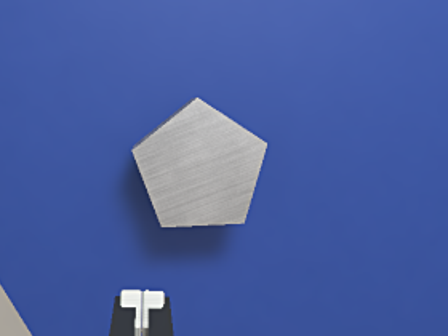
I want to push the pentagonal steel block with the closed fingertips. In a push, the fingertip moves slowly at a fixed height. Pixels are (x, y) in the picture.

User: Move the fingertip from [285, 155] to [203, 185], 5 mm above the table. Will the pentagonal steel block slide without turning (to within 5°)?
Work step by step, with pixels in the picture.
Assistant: In the picture, it goes mostly left.
The center of mass is at [197, 165].
The push's line passes below the center of mass.
Pushing left, below the center of mass, turns it clockwise.
Answer: No.
